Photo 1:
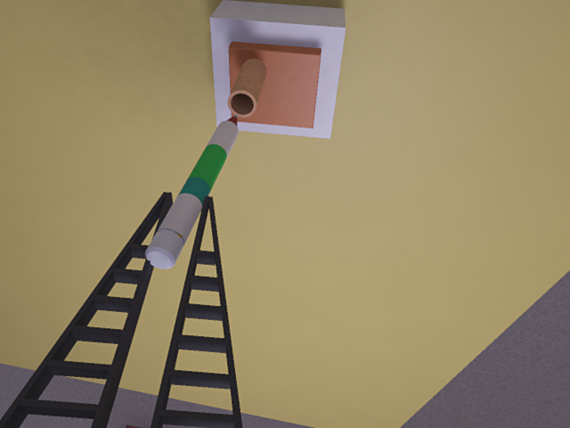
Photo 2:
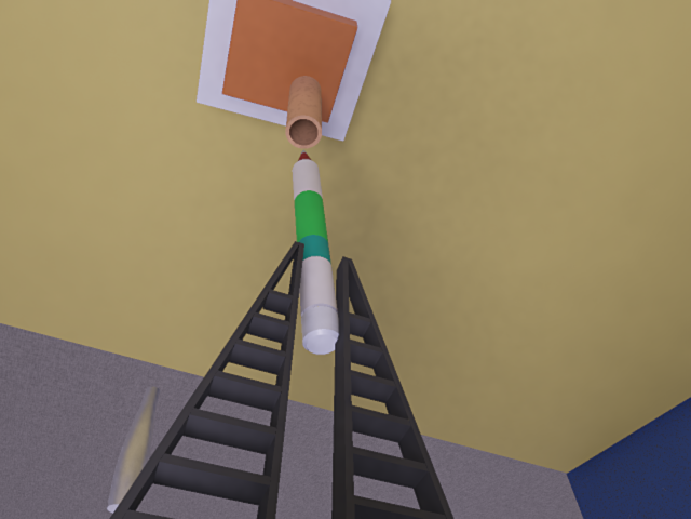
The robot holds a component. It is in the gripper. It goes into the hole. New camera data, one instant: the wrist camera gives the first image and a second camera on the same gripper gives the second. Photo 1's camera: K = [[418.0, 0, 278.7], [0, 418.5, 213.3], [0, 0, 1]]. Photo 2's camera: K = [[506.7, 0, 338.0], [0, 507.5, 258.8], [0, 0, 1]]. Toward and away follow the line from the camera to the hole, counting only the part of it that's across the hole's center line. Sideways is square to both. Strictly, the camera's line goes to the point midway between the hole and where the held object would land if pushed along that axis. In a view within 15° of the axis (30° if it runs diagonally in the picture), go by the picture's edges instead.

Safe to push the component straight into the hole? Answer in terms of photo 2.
Not yet. Tilt the component's back end 4° left, pivoting on its leading end. Move the component 1.1 mm to the near side. Then guide it straight in.
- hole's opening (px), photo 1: [242, 104]
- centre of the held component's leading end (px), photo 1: [236, 115]
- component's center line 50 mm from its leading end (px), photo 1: [205, 173]
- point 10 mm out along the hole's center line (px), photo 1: [238, 113]
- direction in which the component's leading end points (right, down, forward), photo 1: [0.18, -0.65, 0.74]
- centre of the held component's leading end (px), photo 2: [303, 151]
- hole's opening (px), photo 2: [303, 132]
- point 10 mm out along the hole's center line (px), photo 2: [303, 143]
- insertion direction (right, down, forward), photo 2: [-0.03, -0.65, 0.76]
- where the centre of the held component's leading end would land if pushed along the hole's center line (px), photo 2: [304, 134]
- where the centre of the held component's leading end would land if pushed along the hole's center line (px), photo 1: [241, 102]

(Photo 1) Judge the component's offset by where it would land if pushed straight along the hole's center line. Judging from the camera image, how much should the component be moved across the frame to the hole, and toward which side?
0.8 mm toward the right

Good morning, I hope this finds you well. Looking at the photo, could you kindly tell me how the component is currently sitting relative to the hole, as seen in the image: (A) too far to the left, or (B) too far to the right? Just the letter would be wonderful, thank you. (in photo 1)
A
